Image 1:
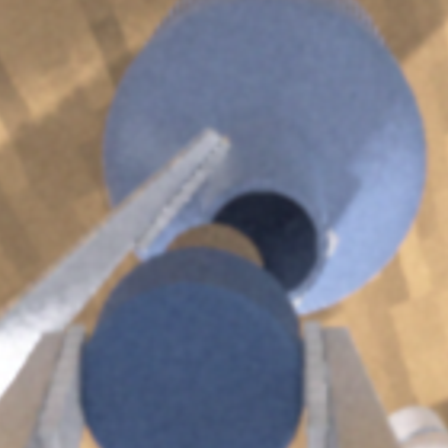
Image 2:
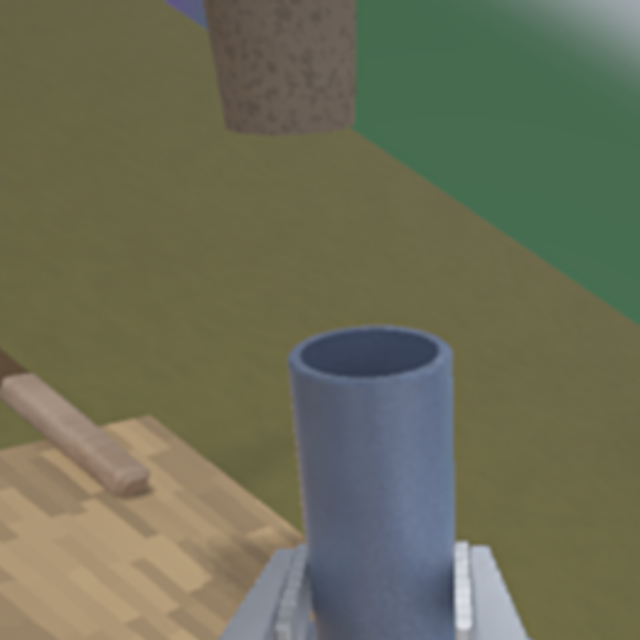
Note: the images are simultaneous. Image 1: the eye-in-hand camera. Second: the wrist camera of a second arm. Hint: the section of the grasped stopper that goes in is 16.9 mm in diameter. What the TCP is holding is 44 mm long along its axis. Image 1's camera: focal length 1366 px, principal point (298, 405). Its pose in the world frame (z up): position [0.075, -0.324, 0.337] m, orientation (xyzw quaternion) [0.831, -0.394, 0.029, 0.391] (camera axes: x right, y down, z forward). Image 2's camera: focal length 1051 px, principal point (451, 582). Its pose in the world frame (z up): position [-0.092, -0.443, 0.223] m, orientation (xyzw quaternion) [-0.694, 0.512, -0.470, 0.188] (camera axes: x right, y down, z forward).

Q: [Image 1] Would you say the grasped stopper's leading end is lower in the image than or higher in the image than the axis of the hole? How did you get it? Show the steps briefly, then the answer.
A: Tip at (210, 275), hole at (262, 245)
Gap along the axis ≈ 26.7 mm
Pushed straight in, it lands at (218, 225)
Its miss has a component of 20.5 px up in the image
Scale that way ≈ 6.42 px/mm
Offset = 20.5 / 6.42 = 3.2 mm
Answer: Higher
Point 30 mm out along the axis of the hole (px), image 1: (260, 305)
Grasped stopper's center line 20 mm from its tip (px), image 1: (203, 322)
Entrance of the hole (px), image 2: (369, 352)
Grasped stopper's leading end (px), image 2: (290, 124)
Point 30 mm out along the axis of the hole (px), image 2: (354, 87)
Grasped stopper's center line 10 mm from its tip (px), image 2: (281, 20)
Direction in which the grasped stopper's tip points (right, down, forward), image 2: [0.01, 0.85, 0.53]
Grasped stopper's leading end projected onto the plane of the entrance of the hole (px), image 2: (311, 358)
